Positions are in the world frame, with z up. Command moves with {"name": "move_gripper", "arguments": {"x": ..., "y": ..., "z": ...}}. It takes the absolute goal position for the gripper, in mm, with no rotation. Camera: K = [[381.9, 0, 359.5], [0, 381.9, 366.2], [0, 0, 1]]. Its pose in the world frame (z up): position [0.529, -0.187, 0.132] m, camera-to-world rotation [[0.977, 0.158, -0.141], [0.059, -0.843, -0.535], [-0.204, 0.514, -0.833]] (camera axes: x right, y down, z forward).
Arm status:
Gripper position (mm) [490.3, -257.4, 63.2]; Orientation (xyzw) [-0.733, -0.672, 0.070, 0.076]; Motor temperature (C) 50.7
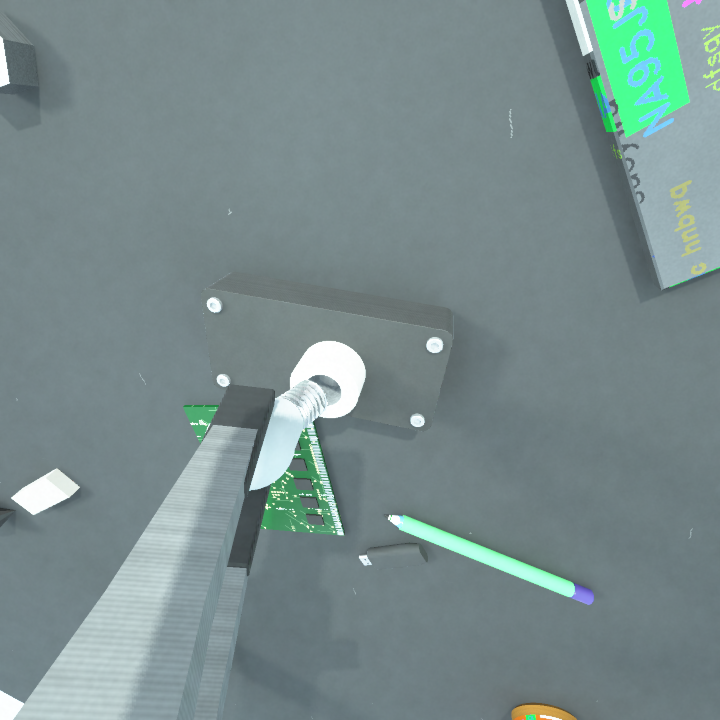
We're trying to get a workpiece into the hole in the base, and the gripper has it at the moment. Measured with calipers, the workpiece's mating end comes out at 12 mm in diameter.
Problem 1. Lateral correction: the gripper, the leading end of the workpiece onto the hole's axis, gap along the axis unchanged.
{"name": "move_gripper", "arguments": {"x": 490.7, "y": -262.0, "z": 63.2}}
